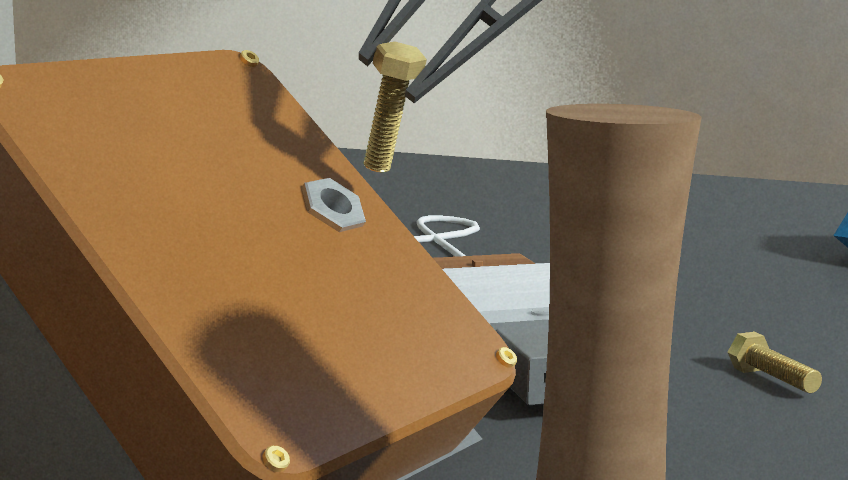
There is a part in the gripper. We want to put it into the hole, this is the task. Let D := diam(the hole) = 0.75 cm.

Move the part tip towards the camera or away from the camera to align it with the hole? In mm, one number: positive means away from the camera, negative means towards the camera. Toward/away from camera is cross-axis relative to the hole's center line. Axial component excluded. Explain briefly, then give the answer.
Leading end at (376, 166), hole at (336, 200)
Gap along the axis ≈ 7.3 mm
Pushed straight in, it lands at (360, 190)
Its miss has a component of 22.2 px away from the camera
Scale that way ≈ 2.54 px/mm
Offset = 22.2 / 2.54 = 8.7 mm
So: -8.7

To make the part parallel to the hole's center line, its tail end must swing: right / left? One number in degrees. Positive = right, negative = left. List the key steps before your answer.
Leading end at (376, 166)
20 mm back along its center line: (395, 79)
If it were straight, that would be at (423, 97)
The difference has a component of 33.0 px left
At about 4.88 px/mm, that's 33.0 / 4.88 = 6.8 mm
Its tail end leans asin(6.8 / 20) = 20° that way, so its leading end points right
So: 20

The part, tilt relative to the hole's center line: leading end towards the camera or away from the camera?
towards

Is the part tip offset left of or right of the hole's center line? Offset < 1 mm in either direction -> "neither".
right

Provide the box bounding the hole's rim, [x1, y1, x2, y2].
[320, 188, 351, 213]

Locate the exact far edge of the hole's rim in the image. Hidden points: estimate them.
(341, 192)

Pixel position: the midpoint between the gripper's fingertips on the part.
(386, 78)

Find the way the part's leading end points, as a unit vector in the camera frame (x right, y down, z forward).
[-0.21, 0.86, 0.46]
